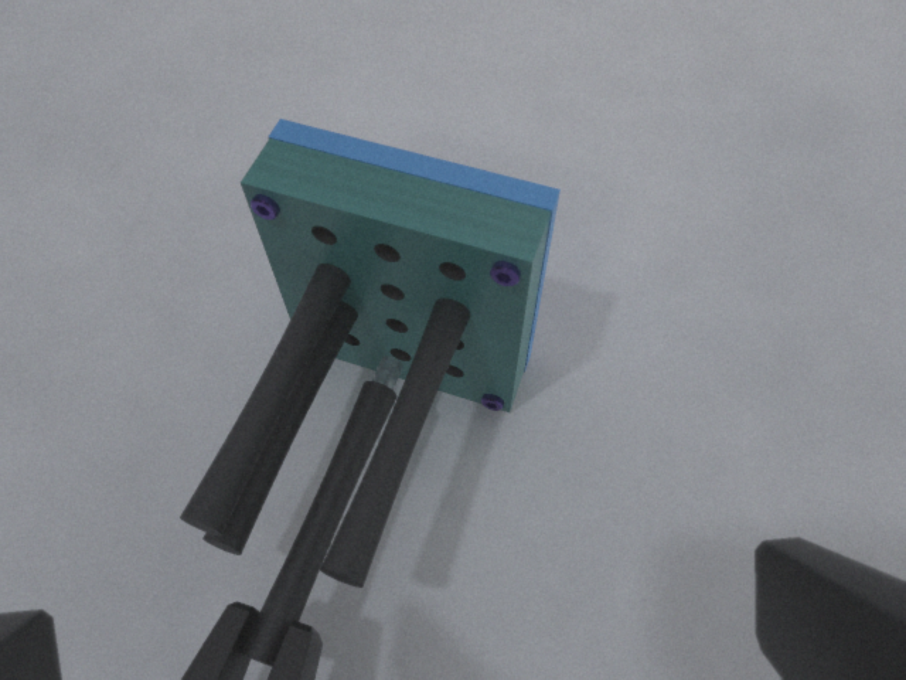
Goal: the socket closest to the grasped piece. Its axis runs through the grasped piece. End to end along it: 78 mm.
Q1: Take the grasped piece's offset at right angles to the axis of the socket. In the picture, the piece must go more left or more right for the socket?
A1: More left
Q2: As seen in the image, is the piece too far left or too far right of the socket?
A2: Too far right
